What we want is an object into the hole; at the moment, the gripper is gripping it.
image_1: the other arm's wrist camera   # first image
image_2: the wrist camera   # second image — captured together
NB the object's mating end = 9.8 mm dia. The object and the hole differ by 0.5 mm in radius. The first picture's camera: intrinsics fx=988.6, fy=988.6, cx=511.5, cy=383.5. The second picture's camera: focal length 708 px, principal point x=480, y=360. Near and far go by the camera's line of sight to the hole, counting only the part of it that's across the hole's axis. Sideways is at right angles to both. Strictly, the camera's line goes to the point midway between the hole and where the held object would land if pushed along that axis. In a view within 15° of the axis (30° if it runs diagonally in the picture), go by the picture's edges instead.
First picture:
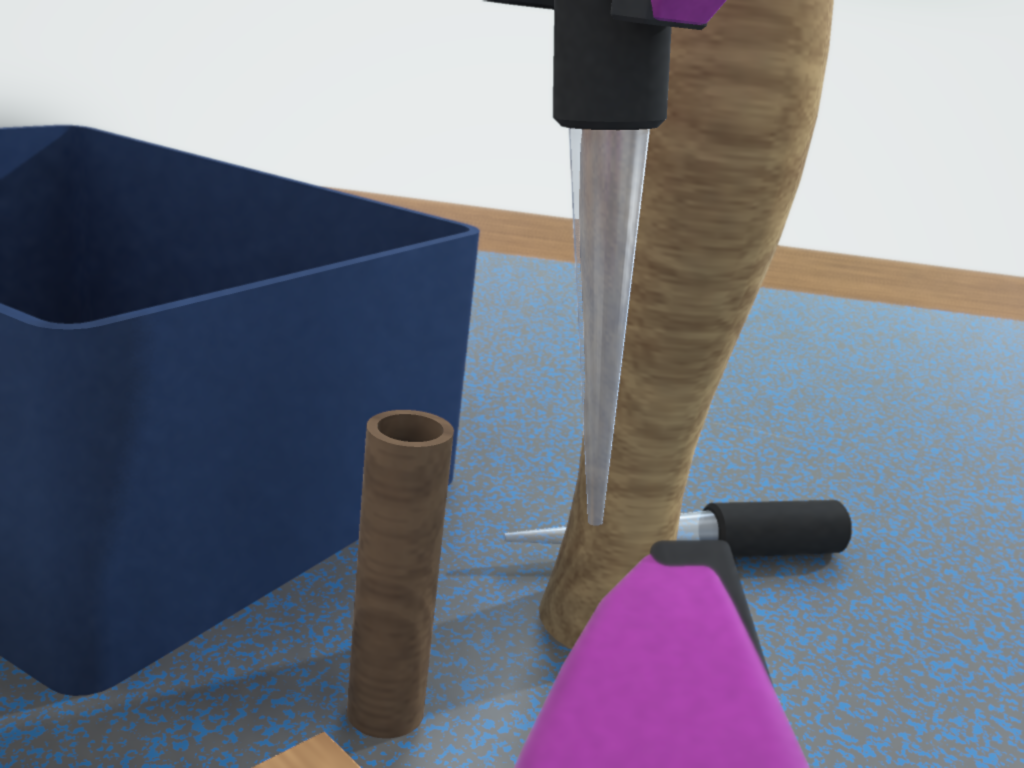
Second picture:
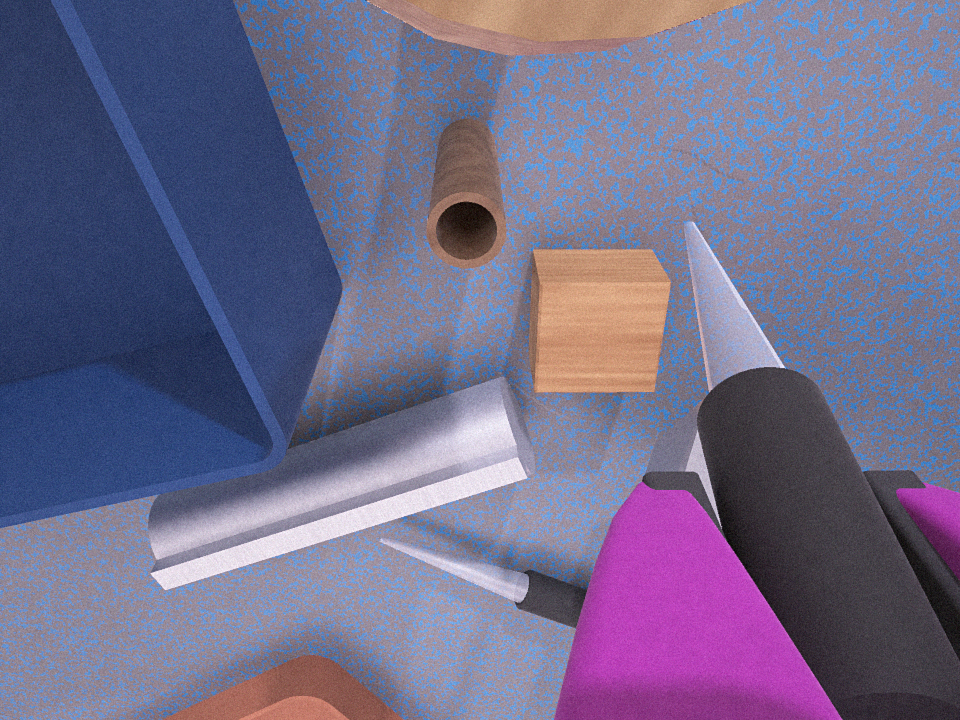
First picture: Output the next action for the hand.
Swing the object's back end 7° to the right and 2° toward the viewer, pivoting on its tip. Move the object 29 mm to the left and 26 mm away from the viewer. Then push it straight in.
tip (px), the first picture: x=595, y=522
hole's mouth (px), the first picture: x=410, y=427
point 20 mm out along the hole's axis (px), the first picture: x=420, y=309
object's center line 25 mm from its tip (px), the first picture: x=601, y=347
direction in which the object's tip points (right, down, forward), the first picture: [0.00, 0.95, 0.32]
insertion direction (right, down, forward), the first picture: [-0.12, 0.92, 0.37]
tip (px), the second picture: x=689, y=226
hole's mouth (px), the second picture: x=466, y=231
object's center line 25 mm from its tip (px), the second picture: x=714, y=295
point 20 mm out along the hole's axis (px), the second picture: x=466, y=278
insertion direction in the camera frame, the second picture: [-0.01, -0.51, 0.86]
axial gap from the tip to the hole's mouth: 1 mm
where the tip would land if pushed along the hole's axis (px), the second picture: x=687, y=224
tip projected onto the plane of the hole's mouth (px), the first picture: x=594, y=529
